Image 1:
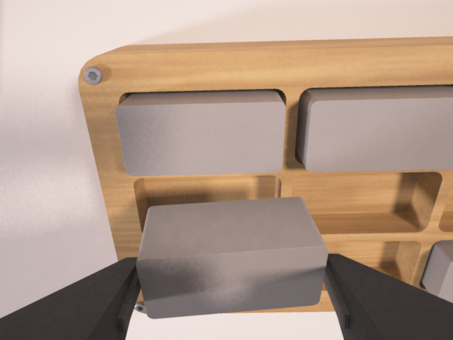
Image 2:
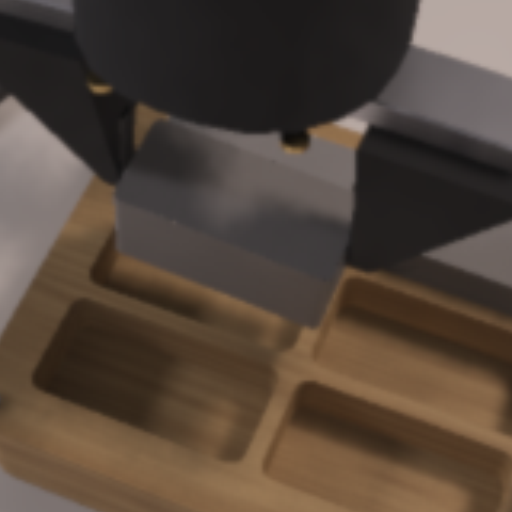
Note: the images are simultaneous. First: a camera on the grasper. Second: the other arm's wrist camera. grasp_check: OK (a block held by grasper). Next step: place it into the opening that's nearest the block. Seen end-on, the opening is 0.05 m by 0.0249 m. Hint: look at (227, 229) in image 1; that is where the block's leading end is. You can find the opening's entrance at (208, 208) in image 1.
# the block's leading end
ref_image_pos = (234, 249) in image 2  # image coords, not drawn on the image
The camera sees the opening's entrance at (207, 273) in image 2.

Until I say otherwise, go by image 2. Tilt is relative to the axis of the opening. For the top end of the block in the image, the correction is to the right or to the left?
left

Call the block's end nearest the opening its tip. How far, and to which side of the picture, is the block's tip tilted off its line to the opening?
3° to the left

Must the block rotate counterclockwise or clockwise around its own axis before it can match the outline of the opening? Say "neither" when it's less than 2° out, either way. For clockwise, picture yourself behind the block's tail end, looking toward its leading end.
neither

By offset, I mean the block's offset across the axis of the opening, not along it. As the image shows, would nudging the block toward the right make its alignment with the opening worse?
Yes

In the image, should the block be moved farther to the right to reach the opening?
No

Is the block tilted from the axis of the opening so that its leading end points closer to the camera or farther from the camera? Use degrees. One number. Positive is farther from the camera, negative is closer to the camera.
4

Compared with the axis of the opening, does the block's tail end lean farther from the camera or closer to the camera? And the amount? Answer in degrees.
4° closer

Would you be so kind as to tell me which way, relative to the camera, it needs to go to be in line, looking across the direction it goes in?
Away from the camera
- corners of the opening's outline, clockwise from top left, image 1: (132, 178), (281, 175), (278, 235), (142, 237)
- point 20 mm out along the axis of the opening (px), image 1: (205, 245)
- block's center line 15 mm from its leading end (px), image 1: (231, 264)
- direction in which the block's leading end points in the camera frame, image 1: [-0.08, -0.49, 0.87]
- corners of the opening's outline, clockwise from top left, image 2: (130, 197), (330, 266), (290, 355), (83, 280)
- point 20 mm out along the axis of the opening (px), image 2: (205, 222)
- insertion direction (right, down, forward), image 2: [-0.01, 0.44, 0.90]
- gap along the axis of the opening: 13.0 mm
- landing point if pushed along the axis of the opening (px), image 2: (234, 281)
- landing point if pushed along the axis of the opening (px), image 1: (227, 206)
